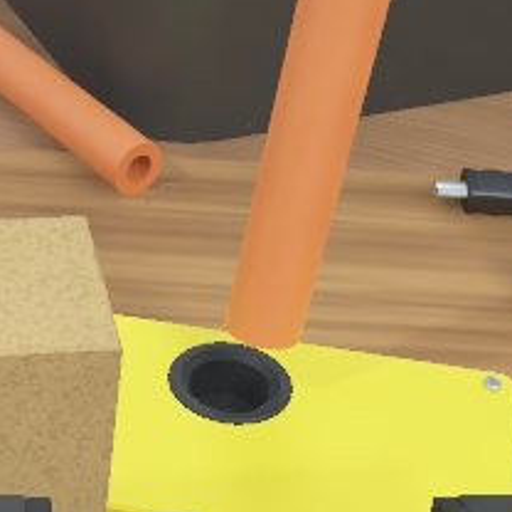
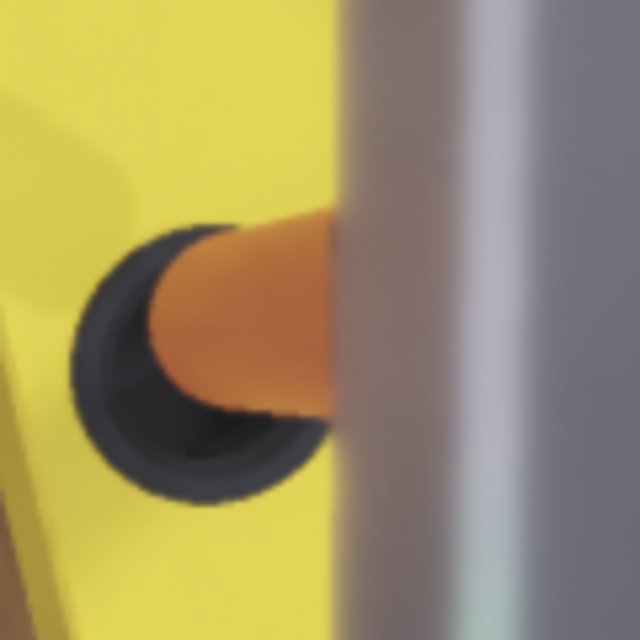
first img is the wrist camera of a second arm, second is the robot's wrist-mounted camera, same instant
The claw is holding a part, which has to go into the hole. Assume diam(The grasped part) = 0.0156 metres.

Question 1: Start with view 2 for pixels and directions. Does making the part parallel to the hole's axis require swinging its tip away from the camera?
no
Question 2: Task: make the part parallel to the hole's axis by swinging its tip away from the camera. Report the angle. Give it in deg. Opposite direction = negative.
-9
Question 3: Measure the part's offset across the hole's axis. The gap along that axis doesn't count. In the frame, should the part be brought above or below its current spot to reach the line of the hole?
Below
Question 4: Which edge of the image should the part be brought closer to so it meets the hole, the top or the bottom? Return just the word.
bottom
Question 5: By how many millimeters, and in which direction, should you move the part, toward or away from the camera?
2 mm away from the camera
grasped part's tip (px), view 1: (262, 330)
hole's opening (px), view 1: (230, 379)
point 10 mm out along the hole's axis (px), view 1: (236, 341)
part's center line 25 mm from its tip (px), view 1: (289, 218)
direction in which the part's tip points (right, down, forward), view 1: [-0.12, 0.83, 0.54]
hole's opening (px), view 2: (213, 365)
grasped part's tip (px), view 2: (241, 319)
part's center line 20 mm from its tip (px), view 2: (286, 316)
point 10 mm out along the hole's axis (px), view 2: (251, 367)
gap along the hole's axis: 13 mm
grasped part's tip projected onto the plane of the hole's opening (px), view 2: (191, 319)
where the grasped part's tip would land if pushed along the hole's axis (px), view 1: (252, 379)
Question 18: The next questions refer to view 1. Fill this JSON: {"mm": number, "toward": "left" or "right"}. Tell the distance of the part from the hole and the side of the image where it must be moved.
{"mm": 5, "toward": "left"}
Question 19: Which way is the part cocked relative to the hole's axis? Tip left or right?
left
